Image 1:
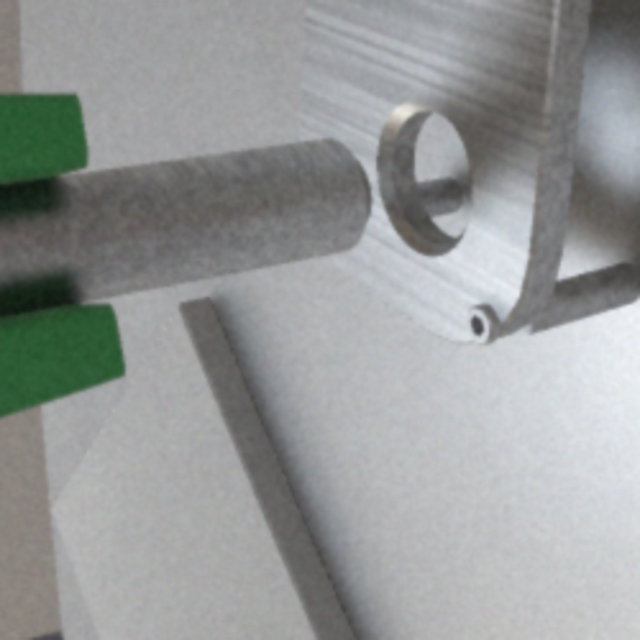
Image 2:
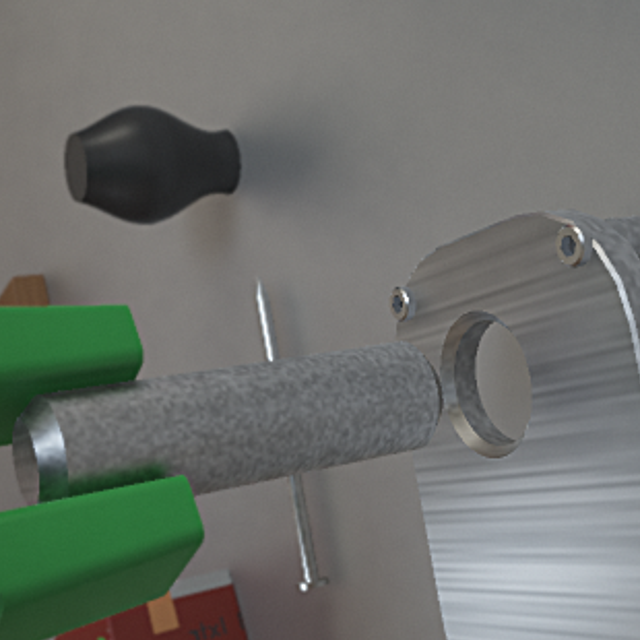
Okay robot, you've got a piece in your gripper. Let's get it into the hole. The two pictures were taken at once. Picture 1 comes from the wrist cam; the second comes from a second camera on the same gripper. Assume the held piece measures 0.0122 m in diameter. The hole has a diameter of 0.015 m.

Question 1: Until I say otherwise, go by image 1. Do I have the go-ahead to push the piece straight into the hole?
Yes. It's lined up and straight, so guide it straight in.

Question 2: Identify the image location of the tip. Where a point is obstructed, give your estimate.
(350, 192)

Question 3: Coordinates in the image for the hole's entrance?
(422, 179)

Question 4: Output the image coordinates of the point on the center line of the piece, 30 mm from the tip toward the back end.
(89, 236)

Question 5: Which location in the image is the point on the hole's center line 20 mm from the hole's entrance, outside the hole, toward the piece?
(266, 207)

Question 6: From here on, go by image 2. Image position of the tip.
(421, 392)

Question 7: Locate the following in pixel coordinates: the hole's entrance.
(483, 384)

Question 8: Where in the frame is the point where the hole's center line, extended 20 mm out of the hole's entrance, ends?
(337, 410)

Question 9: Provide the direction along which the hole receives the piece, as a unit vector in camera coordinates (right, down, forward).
[0.83, -0.11, 0.54]

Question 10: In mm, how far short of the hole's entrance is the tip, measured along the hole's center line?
9 mm

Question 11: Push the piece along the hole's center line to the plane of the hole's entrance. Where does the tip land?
(486, 381)

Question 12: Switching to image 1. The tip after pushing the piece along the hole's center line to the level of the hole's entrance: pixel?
(418, 180)

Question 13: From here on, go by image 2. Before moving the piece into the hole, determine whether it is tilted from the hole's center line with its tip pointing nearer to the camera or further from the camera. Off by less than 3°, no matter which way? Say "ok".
ok

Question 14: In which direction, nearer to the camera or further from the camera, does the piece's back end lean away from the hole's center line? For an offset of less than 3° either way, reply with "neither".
neither
